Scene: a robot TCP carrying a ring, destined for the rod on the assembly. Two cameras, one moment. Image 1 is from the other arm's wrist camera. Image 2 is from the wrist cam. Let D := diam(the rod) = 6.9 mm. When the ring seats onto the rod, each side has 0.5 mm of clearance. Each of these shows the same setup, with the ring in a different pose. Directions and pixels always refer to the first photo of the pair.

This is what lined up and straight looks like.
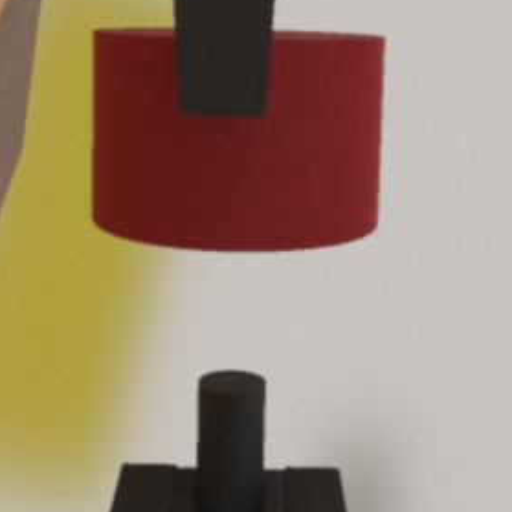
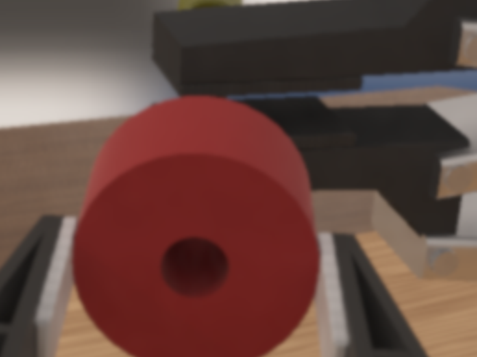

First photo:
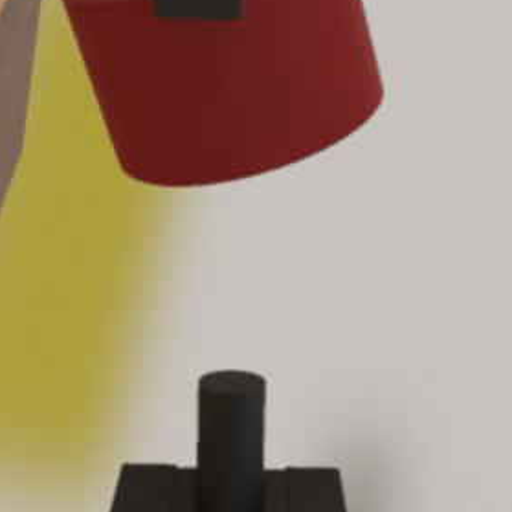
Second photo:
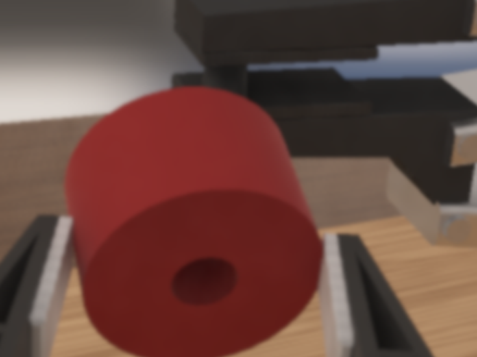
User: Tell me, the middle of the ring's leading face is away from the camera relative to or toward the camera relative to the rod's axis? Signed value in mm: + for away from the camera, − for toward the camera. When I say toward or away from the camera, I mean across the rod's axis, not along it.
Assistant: +6
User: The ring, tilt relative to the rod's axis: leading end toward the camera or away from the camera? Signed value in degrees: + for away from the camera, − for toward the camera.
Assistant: +14
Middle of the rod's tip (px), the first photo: [232, 381]

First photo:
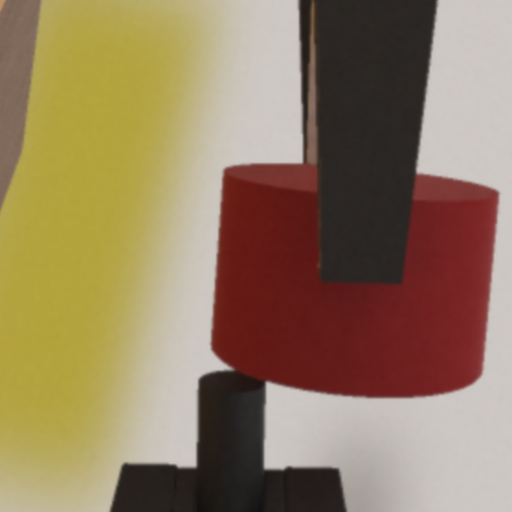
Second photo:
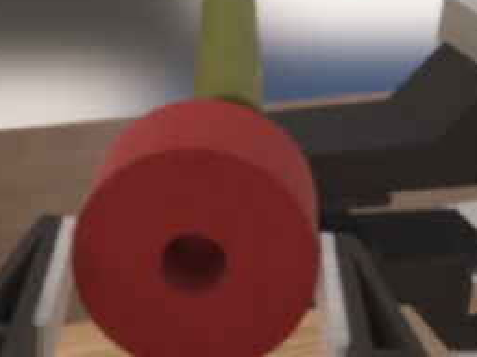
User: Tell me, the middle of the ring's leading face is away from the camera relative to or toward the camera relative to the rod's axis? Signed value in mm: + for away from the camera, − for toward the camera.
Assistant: +4
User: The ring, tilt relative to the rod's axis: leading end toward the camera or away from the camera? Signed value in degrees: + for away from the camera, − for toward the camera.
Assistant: -3
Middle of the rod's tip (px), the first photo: [232, 381]

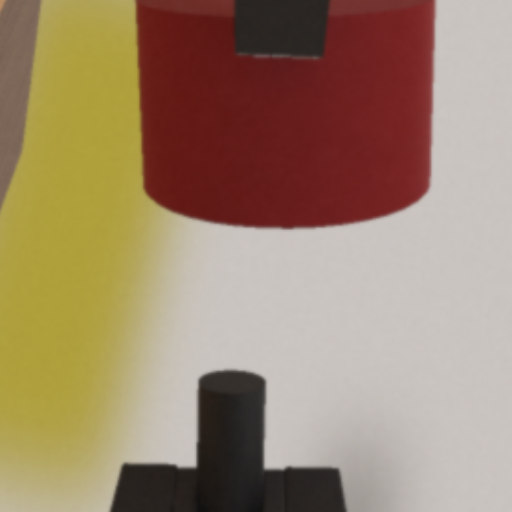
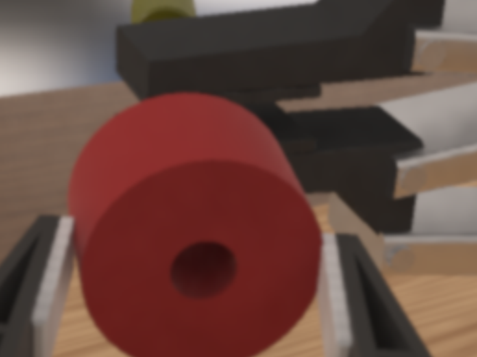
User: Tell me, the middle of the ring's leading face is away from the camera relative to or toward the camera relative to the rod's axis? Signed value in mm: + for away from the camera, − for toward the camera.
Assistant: 0
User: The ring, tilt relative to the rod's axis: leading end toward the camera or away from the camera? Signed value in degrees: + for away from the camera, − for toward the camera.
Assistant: +8
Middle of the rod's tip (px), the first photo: [232, 381]
